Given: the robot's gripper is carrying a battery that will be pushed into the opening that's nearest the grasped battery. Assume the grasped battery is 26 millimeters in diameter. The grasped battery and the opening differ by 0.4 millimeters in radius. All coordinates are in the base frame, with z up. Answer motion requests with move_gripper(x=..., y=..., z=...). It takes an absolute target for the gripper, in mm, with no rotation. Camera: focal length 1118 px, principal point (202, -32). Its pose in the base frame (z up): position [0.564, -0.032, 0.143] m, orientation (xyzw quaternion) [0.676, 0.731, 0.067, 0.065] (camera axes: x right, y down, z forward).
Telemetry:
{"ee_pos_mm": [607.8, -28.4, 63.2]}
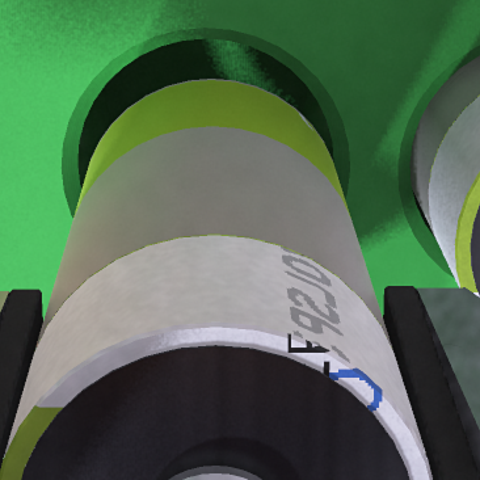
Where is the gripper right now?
[607.8, -28.4, 63.2]

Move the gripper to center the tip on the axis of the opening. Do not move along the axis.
move_gripper(x=605.1, y=-29.2, z=63.2)

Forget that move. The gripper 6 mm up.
move_gripper(x=607.8, y=-28.4, z=69.2)
